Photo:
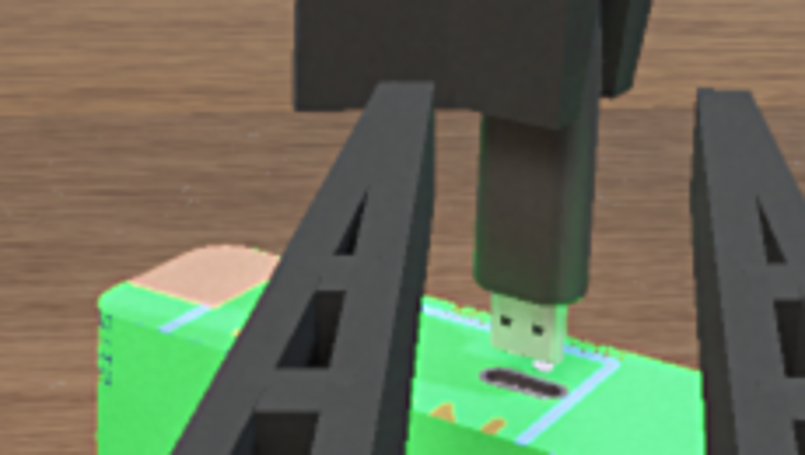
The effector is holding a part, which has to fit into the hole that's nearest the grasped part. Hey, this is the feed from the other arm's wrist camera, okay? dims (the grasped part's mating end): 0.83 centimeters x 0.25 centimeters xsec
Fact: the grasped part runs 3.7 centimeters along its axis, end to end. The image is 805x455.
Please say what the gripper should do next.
It's lined up and straight, so guide it straight in.
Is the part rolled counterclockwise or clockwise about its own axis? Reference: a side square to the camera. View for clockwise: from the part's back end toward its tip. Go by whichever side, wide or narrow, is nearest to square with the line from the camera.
clockwise
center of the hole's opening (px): (523, 383)
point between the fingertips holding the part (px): (546, 98)
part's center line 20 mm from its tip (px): (537, 163)
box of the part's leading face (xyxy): [489, 340, 563, 365]
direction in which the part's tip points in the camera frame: [-0.06, 0.99, 0.14]
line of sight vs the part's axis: 64.8°
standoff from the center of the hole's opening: 3.4 mm
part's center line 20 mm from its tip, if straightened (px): (537, 163)
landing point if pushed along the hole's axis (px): (524, 383)
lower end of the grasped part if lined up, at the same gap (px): (525, 352)
